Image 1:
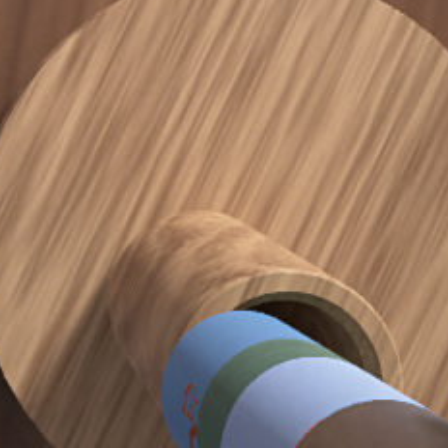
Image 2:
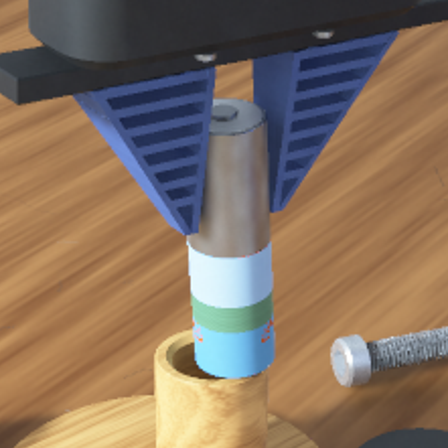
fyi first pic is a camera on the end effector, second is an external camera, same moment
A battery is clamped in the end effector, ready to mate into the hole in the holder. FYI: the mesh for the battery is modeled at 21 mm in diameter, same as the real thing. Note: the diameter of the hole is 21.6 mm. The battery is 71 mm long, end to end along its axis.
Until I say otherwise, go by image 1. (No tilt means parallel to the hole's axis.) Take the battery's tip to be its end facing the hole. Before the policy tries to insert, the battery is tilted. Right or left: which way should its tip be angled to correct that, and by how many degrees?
Right, 2 degrees
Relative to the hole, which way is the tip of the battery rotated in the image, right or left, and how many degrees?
Left, 2 degrees
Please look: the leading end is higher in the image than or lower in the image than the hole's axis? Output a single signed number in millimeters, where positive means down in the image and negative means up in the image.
0
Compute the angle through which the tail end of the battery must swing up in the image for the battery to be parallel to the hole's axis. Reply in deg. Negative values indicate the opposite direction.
-3
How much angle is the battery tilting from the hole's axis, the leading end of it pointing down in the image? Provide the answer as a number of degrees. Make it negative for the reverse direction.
3
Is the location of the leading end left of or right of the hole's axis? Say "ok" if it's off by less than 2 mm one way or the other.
left
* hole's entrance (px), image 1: (288, 387)
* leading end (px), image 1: (241, 394)
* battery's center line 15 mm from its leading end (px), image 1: (290, 435)
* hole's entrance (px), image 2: (212, 355)
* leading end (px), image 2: (235, 357)
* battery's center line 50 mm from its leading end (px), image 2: (226, 189)
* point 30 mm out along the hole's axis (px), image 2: (213, 255)
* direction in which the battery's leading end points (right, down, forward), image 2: [-0.02, 0.82, 0.57]
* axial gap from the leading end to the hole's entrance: 1 mm
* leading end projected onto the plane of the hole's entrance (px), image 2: (235, 359)
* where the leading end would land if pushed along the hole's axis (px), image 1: (239, 391)
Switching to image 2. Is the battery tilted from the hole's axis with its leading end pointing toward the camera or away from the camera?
away
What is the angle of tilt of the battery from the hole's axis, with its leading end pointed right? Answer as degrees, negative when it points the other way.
3
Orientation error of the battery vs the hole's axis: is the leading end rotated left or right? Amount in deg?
right, 3°
